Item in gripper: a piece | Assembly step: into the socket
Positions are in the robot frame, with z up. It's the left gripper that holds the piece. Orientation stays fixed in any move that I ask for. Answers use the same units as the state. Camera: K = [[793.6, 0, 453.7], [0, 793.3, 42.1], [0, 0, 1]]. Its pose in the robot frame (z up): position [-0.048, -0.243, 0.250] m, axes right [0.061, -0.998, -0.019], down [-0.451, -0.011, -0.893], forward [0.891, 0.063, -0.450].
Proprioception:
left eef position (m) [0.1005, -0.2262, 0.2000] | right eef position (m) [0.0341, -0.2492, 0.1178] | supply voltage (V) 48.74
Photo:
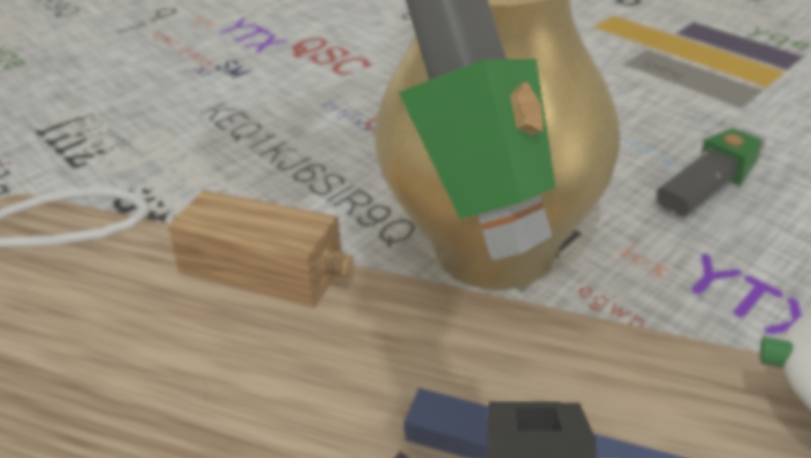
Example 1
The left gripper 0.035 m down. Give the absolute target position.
[0.1005, -0.2262, 0.1650]
